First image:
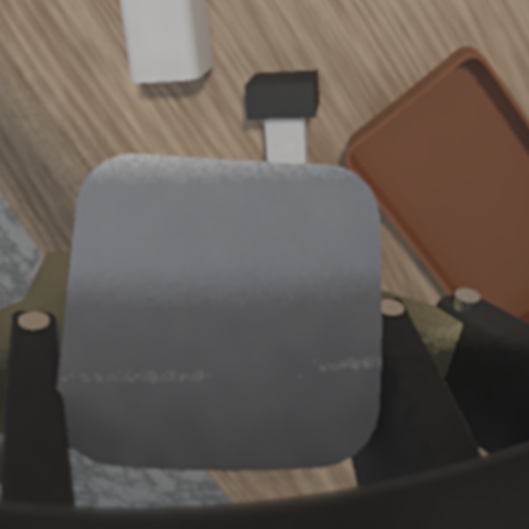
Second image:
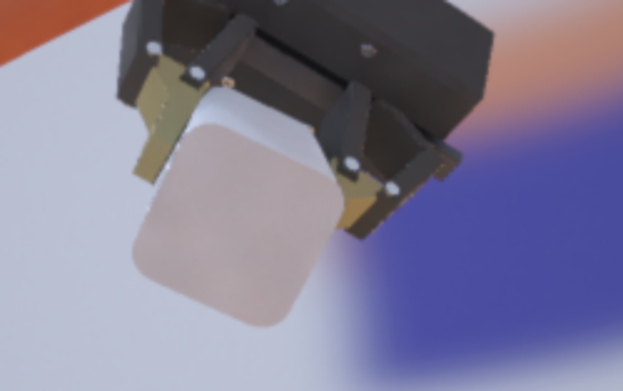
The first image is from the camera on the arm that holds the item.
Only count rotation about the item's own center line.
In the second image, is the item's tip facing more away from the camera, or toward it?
toward
